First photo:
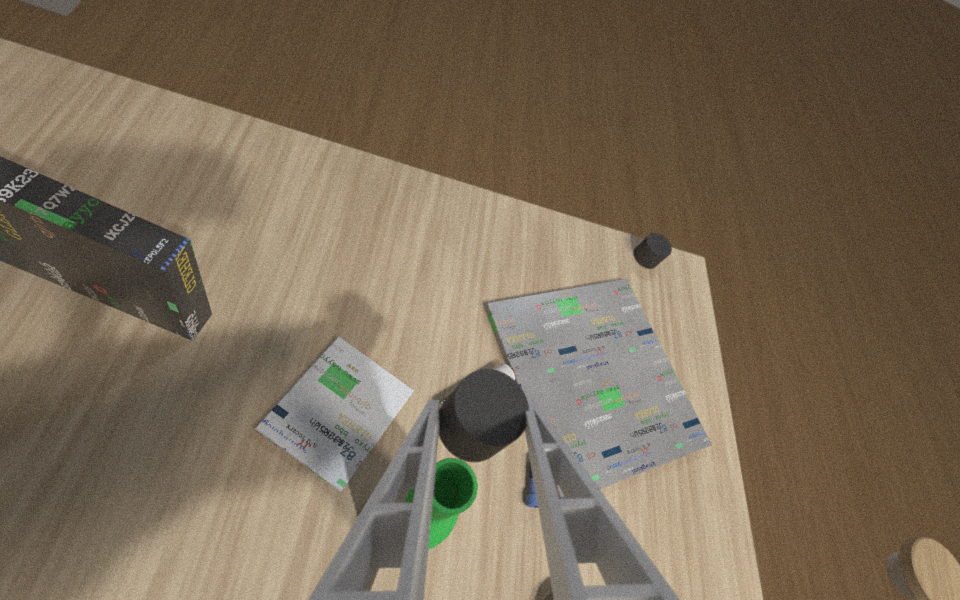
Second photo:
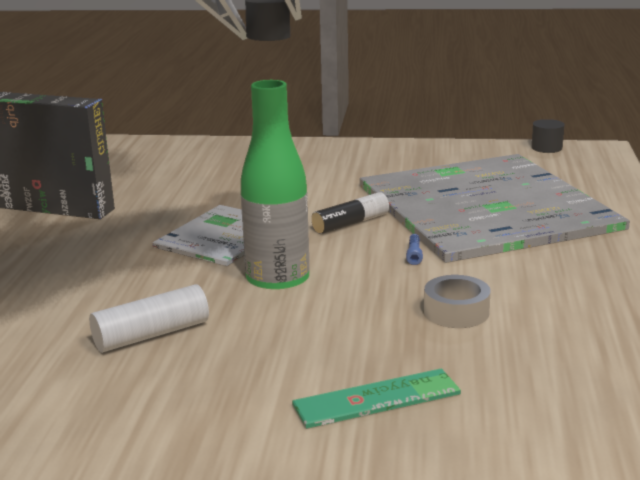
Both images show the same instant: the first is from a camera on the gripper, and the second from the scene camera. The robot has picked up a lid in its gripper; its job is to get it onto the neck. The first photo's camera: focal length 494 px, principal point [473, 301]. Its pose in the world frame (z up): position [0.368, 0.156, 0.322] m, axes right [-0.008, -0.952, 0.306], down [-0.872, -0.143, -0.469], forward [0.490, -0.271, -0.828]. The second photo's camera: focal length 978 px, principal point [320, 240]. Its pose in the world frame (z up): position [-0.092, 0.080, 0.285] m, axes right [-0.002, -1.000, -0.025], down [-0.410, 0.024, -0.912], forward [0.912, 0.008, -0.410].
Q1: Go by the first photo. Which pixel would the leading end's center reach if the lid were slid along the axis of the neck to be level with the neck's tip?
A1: [453, 441]

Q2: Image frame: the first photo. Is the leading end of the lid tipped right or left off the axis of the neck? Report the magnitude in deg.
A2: 1° left

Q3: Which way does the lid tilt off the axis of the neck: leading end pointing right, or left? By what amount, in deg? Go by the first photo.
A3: 1° left

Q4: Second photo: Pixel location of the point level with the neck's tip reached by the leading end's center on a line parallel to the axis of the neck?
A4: [270, 76]

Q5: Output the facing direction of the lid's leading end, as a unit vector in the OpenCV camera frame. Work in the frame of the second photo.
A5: [0.00, 0.93, 0.37]

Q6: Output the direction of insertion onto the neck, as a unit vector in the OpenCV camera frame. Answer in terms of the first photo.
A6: [-0.31, 0.47, 0.83]

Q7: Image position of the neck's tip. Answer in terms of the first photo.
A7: [452, 485]

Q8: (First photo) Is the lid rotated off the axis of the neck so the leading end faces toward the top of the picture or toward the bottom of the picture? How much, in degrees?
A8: 2° down

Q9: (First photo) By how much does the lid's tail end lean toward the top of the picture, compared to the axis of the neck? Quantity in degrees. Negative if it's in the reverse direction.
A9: +2

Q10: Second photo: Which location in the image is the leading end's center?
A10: [268, 37]

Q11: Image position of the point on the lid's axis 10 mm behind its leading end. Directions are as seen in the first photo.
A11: [482, 415]

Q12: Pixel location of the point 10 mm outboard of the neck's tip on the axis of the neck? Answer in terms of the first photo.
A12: [461, 480]

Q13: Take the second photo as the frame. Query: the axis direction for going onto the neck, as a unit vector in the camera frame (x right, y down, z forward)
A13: [0.03, 0.91, 0.41]

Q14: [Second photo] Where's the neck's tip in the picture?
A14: [268, 84]

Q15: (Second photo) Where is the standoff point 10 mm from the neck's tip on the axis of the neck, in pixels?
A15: [267, 64]

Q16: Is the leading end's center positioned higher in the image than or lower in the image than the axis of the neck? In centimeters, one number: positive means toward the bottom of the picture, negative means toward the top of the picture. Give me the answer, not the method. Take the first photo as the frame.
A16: -1.46

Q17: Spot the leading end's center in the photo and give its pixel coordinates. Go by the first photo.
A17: [471, 425]
